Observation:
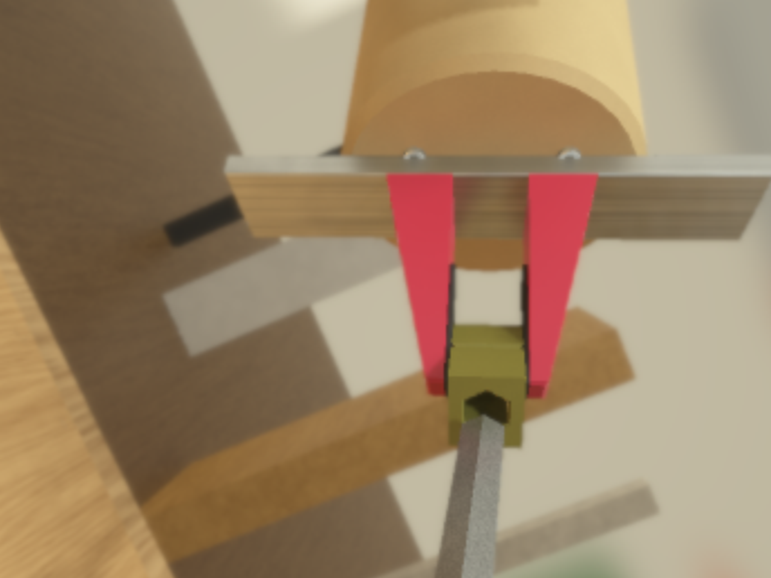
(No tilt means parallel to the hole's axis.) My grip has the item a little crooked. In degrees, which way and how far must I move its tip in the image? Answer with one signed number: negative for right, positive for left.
4°
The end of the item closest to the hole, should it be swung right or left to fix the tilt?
It should be swung left.
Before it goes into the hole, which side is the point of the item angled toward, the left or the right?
It's angled toward the right.
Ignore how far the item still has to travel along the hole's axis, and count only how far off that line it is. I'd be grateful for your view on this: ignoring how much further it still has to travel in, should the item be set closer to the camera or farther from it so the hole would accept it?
closer
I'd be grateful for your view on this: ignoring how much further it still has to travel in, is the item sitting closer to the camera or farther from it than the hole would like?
farther
